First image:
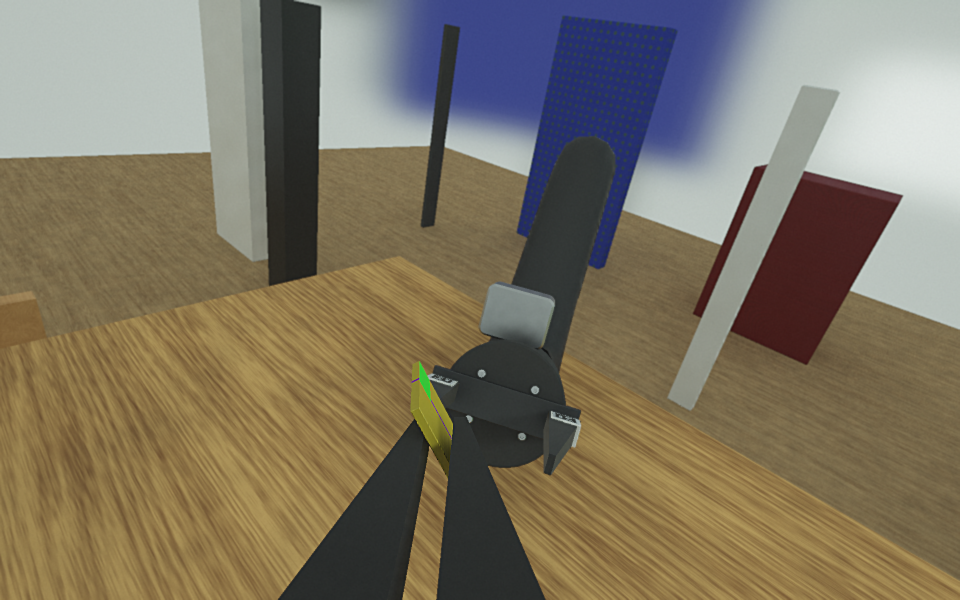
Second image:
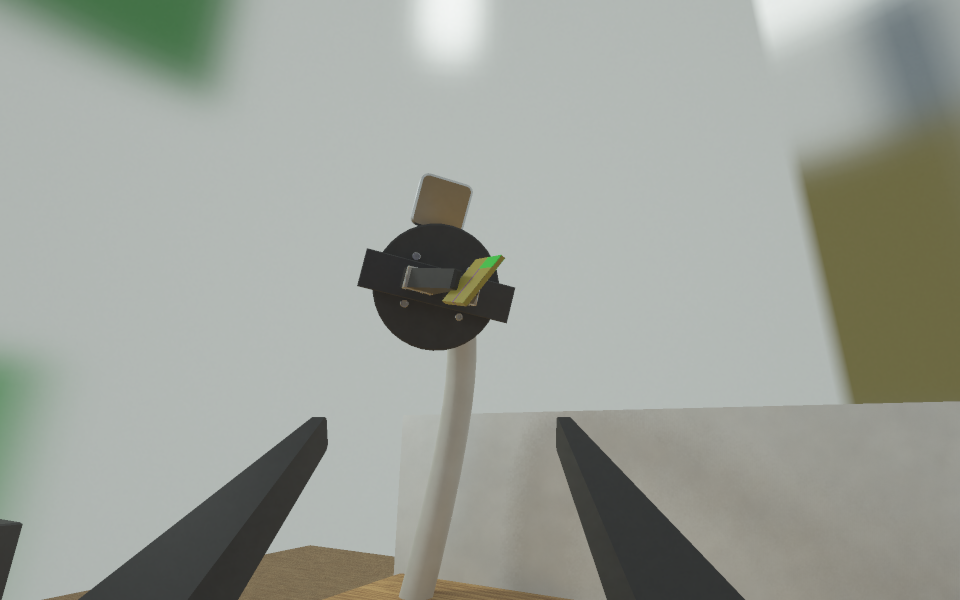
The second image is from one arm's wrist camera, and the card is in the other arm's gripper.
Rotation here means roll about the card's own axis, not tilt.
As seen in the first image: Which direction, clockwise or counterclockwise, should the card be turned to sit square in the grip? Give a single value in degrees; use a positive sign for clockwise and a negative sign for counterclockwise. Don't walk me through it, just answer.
26
